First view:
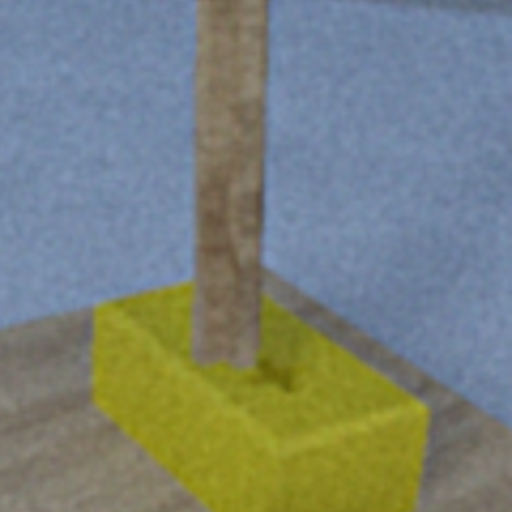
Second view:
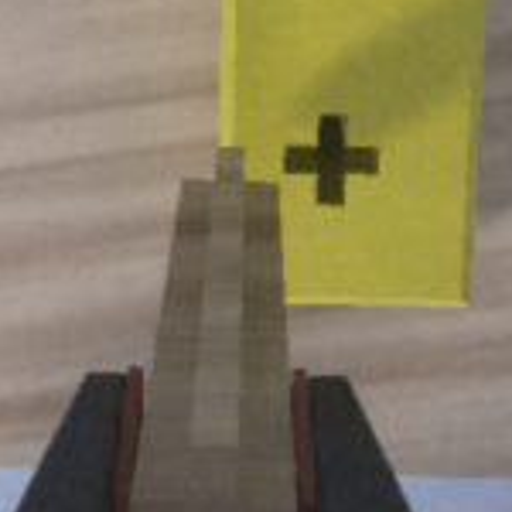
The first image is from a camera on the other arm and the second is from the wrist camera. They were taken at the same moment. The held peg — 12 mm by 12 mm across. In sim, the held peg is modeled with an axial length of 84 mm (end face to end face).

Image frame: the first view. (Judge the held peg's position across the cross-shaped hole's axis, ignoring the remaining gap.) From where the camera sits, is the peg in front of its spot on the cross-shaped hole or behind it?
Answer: in front
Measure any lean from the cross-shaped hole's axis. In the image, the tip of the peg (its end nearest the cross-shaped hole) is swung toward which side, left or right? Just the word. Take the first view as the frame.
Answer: right
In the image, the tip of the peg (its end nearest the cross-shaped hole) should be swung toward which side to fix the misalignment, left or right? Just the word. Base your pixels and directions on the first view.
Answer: left
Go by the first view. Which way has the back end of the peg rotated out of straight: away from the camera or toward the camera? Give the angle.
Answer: Away from the camera, 3°
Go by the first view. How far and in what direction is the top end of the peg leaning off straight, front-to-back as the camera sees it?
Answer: 3° away from the camera
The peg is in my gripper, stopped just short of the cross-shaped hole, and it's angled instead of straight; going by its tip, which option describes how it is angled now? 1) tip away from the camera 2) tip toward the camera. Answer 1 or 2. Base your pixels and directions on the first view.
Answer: 2
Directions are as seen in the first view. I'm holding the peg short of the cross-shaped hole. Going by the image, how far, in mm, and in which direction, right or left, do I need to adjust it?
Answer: 9 mm, right
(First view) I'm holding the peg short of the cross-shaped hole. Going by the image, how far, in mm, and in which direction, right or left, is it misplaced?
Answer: 9 mm, left
